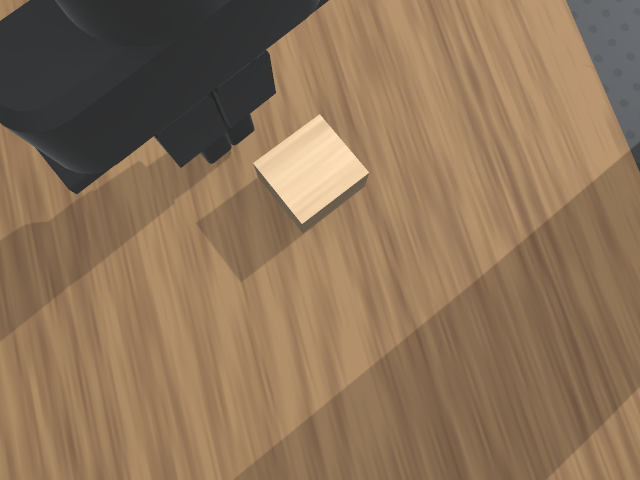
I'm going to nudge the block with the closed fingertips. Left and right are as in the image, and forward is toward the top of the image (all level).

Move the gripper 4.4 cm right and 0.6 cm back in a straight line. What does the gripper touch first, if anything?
The block
